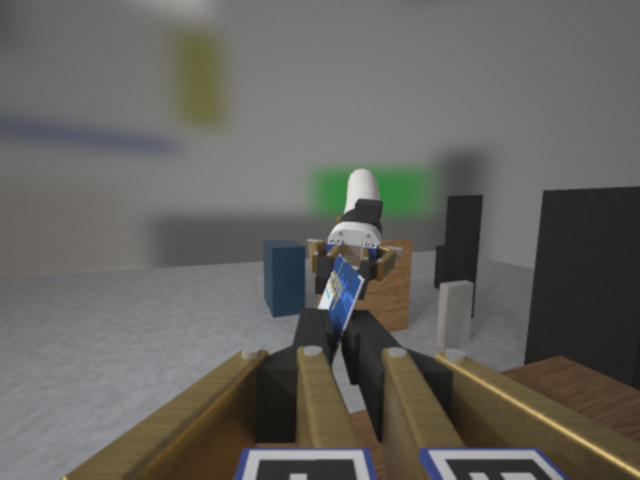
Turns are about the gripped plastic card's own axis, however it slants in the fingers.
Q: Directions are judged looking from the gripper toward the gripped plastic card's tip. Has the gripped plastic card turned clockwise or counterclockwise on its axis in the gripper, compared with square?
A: clockwise

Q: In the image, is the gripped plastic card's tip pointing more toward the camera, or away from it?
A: away

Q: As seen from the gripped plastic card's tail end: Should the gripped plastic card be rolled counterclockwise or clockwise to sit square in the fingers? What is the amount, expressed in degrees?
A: 18° counterclockwise

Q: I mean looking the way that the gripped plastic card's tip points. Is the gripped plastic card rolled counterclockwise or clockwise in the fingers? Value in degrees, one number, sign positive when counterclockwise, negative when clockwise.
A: -18
